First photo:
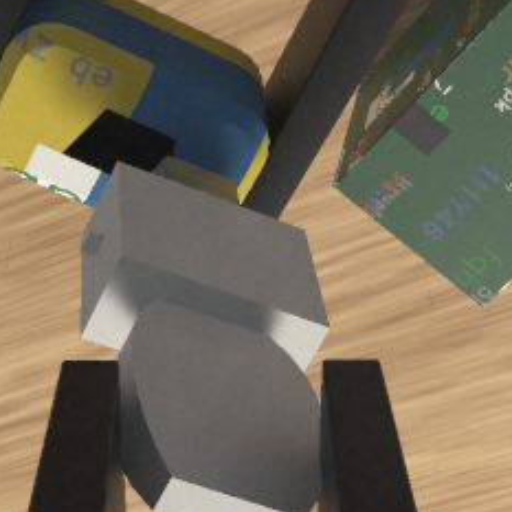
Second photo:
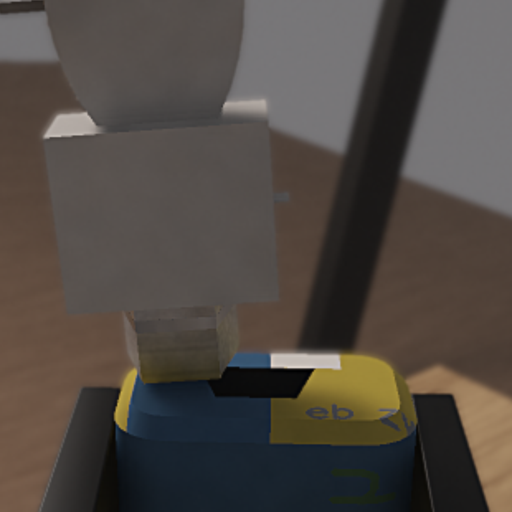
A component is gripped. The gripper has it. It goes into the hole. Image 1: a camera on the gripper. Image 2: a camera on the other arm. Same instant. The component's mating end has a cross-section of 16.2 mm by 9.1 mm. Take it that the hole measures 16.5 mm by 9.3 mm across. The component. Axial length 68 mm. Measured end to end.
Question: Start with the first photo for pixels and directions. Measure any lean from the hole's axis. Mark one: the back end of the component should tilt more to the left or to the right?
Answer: left
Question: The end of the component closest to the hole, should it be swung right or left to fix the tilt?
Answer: It should be swung right.
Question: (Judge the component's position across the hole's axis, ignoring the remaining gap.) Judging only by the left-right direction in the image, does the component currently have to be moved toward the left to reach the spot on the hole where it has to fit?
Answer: Yes
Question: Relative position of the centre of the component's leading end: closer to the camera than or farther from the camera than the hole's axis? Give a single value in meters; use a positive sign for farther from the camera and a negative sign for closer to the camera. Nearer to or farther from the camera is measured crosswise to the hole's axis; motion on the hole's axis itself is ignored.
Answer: 0.0055
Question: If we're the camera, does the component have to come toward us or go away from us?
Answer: toward us
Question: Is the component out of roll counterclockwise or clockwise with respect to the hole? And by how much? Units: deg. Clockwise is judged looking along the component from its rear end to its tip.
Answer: counterclockwise, 2°
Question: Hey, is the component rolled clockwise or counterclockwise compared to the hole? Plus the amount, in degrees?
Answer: counterclockwise, 2°
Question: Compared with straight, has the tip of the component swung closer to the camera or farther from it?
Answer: closer
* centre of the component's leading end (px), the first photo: x=187, y=192
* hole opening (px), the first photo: x=127, y=150
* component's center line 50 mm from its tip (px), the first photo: x=215, y=406
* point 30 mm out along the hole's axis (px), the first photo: x=117, y=255
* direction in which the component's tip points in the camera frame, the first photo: [-0.05, -0.48, 0.87]
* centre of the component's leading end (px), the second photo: x=182, y=367
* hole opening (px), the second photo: x=256, y=382
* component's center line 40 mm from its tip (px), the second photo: x=154, y=82
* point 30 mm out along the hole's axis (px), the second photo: x=259, y=172
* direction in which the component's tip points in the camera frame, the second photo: [0.08, 0.92, 0.38]
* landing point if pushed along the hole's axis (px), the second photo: x=182, y=375
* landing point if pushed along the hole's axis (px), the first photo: x=187, y=187
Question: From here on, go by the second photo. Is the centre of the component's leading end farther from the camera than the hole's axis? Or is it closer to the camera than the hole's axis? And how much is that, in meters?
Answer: farther, 0.0020 m
